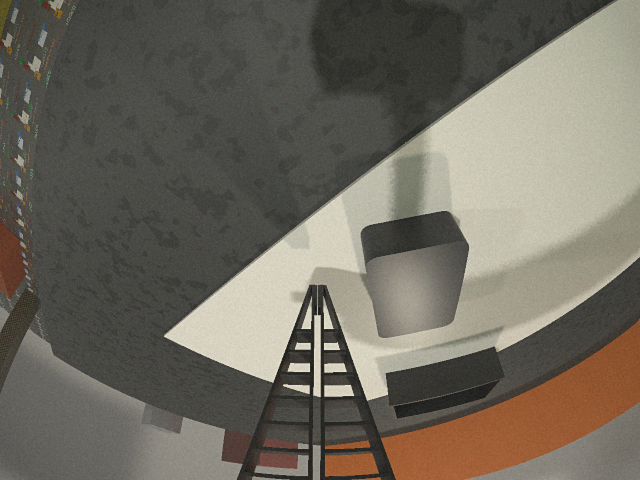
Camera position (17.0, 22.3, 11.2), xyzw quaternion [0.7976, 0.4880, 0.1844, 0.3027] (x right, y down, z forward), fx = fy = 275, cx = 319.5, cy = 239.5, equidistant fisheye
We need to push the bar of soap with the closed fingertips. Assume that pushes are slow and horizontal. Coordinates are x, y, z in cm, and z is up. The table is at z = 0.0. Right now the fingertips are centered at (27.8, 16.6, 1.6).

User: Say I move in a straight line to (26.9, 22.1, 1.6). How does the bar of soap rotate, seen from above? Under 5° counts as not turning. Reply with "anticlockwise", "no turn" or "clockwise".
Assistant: clockwise

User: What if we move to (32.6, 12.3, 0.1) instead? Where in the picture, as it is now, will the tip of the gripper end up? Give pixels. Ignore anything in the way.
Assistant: (298, 323)

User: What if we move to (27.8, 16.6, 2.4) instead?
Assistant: (317, 301)

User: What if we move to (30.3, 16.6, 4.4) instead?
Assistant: (337, 351)

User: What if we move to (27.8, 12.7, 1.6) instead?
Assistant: (261, 306)

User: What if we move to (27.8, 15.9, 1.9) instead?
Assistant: (306, 297)

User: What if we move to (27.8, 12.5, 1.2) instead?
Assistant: (260, 302)

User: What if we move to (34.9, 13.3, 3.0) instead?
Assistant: (322, 366)

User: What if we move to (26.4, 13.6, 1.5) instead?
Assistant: (261, 290)
